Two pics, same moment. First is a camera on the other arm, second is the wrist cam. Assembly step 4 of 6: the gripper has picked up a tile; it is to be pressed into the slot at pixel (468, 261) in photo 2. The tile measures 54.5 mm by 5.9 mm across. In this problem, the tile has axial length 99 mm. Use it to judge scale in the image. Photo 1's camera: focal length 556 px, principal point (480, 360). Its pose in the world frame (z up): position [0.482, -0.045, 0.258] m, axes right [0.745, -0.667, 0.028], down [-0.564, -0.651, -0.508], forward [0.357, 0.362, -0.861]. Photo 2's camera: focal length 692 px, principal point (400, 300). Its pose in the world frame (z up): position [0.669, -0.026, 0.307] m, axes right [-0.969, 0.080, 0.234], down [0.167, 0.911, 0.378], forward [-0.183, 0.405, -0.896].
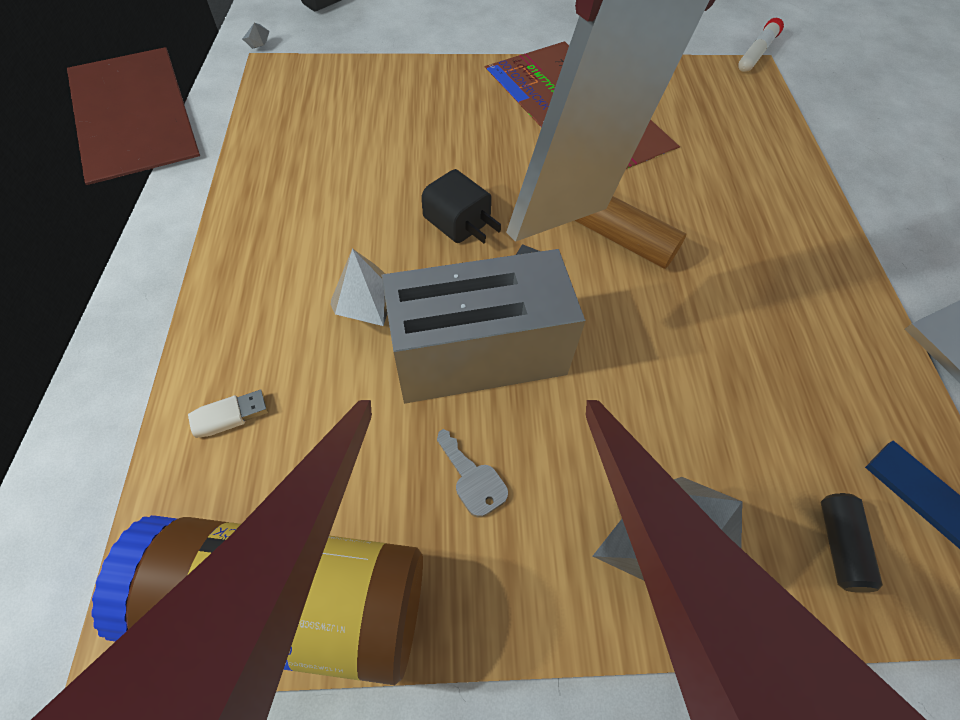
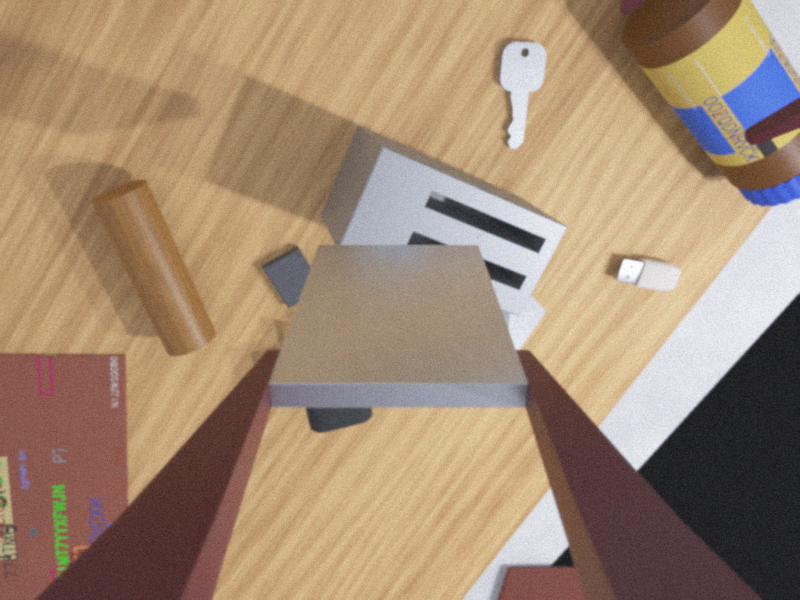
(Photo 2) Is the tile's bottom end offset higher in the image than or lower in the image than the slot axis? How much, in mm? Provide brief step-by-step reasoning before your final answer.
Leading end at (398, 252), slot at (468, 261)
Gap along the axis ≈ 36.1 mm
Pushed straight in, it lands at (376, 223)
Its miss has a component of 45.4 px toward the top of the picture
Scale that way ≈ 2.37 px/mm
Offset = 45.4 / 2.37 = 19.2 mm
Answer: Higher, 19.2 mm

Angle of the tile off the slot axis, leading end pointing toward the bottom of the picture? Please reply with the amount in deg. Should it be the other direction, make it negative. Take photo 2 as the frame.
1

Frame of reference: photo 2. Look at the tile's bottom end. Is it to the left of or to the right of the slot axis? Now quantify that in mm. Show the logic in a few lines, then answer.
Leading end at (398, 252), slot at (468, 261)
Gap along the axis ≈ 36.1 mm
Pushed straight in, it lands at (376, 223)
Its miss has a component of 92.2 px to the left
Scale that way ≈ 2.41 px/mm
Offset = 92.2 / 2.41 = 38.3 mm
Answer: Left, 38.3 mm

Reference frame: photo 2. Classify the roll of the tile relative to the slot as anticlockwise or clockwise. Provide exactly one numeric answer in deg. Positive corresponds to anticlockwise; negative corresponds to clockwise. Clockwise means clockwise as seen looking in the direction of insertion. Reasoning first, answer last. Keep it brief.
Across its leading end, its midline runs from (319, 252) to (477, 252)
Matched to the slot, that would run from (325, 220) to (469, 284)
So it's rolled about 25° anticlockwise
Answer: 25
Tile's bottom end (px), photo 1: (558, 220)
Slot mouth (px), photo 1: (458, 286)
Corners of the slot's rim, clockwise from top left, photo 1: (397, 289), (514, 272), (518, 284), (399, 302)
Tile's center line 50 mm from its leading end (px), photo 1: (606, 107)
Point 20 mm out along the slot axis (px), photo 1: (458, 258)
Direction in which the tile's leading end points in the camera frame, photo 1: [-0.22, 0.60, 0.77]
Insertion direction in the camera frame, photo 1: [-0.03, 0.51, 0.86]
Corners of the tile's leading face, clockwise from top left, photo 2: (318, 244), (478, 244), (477, 261), (319, 261)
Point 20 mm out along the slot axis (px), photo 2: (485, 278)
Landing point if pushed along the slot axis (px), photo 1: (547, 275)
